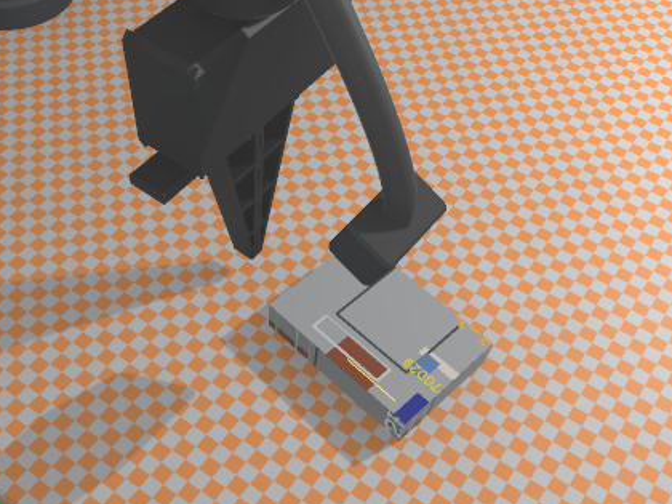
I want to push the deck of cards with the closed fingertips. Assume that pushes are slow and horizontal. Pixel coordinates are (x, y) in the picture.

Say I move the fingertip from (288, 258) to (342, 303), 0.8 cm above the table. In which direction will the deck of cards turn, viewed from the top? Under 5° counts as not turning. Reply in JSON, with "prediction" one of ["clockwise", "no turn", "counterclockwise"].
{"prediction": "no turn"}
